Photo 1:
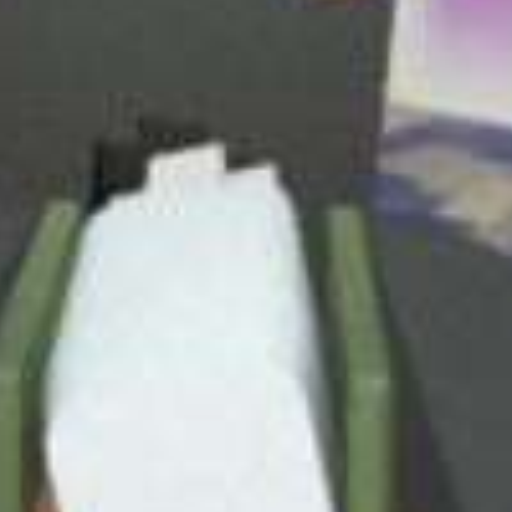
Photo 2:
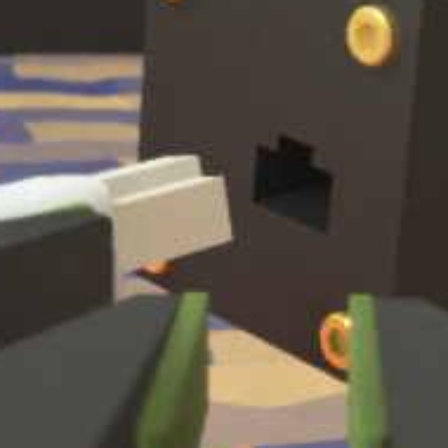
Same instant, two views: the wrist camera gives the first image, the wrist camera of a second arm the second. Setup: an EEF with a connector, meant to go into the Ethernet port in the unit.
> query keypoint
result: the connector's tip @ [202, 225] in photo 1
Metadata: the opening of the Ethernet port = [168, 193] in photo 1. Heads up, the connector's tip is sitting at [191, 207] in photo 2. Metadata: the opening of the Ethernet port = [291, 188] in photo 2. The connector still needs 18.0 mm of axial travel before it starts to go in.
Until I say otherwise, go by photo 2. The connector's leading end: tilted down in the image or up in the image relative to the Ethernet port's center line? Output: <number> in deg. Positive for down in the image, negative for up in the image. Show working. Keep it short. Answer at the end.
Leading end at [191, 207]
10 mm back along its center line: [118, 228]
If it were straight, that would be at [116, 227]
The difference has a component of 1.4 px down in the image
At about 10.04 px/mm, that's 1.4 / 10.04 = 0.1 mm
Its rear end leans asin(0.1 / 10) = 1° that way, so its leading end points up in the image
So: -1
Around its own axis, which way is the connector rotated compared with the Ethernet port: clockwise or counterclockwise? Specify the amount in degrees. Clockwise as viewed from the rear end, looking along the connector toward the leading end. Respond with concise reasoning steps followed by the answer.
Across its leading end, its midline runs from [185, 166] to [198, 249]
Matched to the Ethernet port, that would run from [194, 167] to [189, 246]
So it's rolled about 18° counterclockwise
So: counterclockwise, 18 degrees
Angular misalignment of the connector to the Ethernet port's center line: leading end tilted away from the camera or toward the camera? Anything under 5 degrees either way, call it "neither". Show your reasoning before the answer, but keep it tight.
Leading end at [191, 207]
10 mm back along its center line: [118, 228]
If it were straight, that would be at [116, 227]
The difference has a component of 0.8 px toward the camera
At about 6.04 px/mm, that's 0.8 / 6.04 = 0.1 mm
Its rear end leans asin(0.1 / 10) = 1° that way, so its leading end points away from the camera
So: neither
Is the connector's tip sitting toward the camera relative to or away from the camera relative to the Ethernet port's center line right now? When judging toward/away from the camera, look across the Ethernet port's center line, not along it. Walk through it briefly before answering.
Photo 2: leading end at [191, 207], Ethernet port at [291, 188]
Photo 1: leading end at [202, 225], Ethernet port at [168, 193]
Let g be the gap along the axis, d the offset away from photo 2's camera, and s the offset downward in photo 2
s ≈ -0.8 mm
In photo 2 it looks 10.6 mm out along the axis: 0.73 g + 0.68 d = 10.6
In photo 1 it looks 2.8 mm across the axis (right is positive): -0.85 d + 0.53 s = 2.8
Solving: g = 18.1 mm, d = -3.8 mm
So: toward
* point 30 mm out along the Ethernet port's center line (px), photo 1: [147, 304]
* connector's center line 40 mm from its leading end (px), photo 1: [194, 431]
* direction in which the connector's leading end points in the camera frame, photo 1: [0.00, -0.08, 1.00]
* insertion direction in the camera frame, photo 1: [0.02, -0.07, 1.00]
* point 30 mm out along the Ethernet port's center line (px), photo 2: [81, 244]
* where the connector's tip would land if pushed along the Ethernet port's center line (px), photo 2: [312, 176]
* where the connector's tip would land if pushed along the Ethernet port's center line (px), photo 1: [208, 167]
